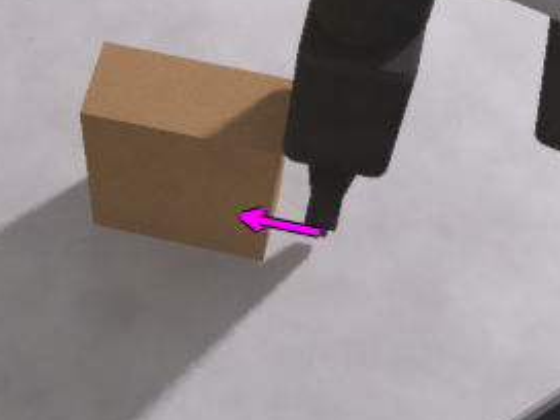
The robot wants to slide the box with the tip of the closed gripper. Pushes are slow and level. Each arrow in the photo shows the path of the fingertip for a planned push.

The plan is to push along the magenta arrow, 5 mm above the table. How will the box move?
It slides along with almost no turn.
